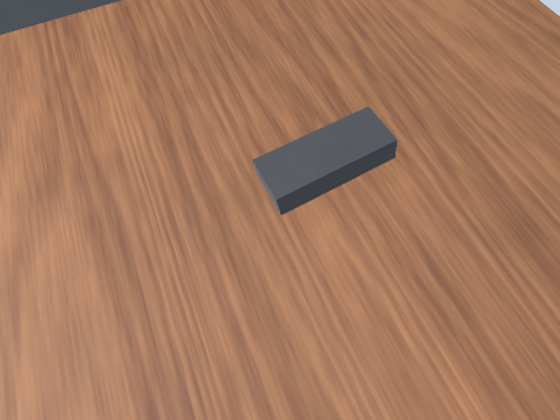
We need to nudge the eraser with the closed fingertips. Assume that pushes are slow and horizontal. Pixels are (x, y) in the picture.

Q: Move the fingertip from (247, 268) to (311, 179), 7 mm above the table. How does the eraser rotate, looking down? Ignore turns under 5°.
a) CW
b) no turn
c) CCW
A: a
